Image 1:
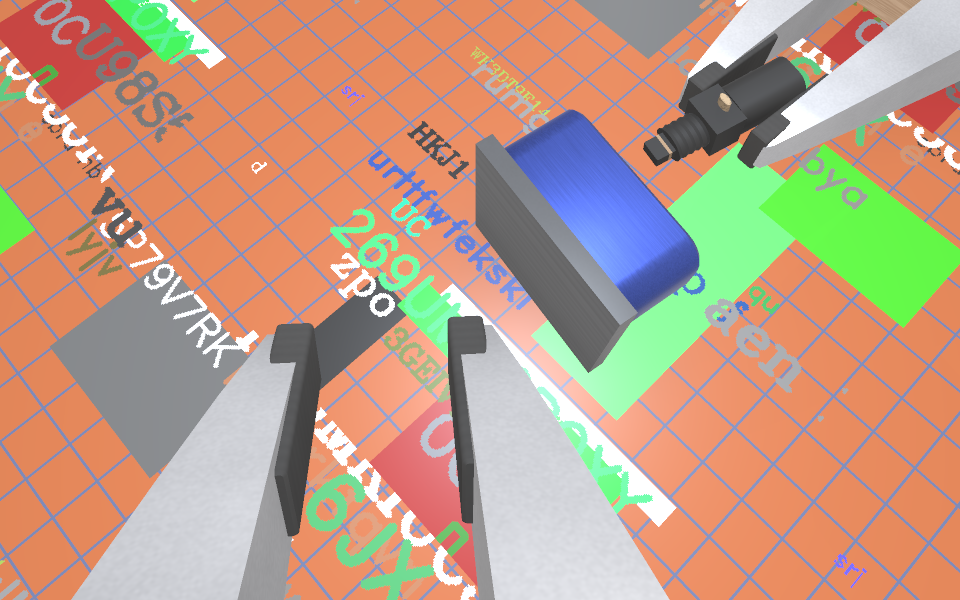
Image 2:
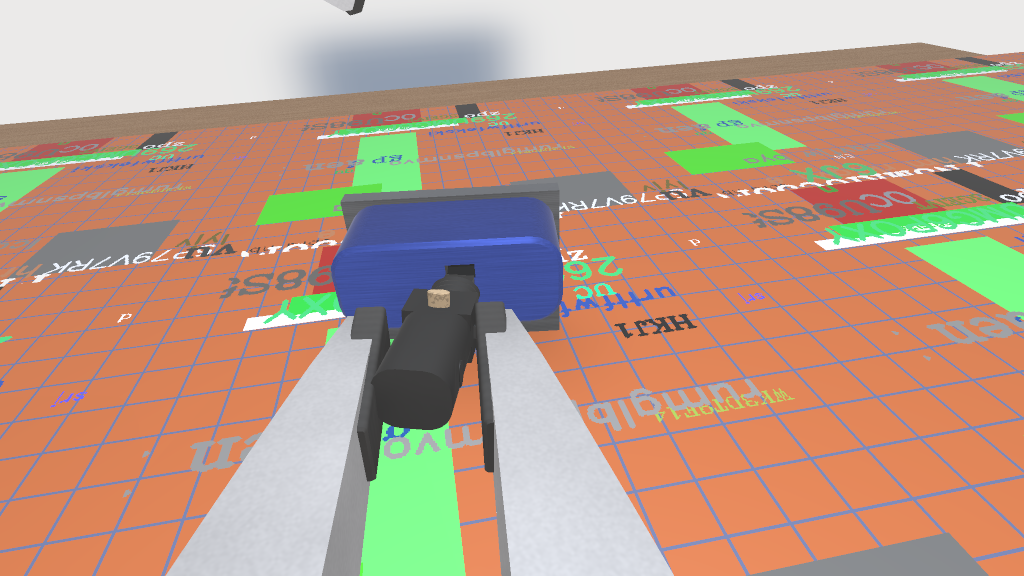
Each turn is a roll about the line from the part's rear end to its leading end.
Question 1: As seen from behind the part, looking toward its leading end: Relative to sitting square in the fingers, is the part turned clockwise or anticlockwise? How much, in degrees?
Clockwise, 1°
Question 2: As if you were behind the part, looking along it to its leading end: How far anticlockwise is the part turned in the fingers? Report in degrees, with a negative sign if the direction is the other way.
-1
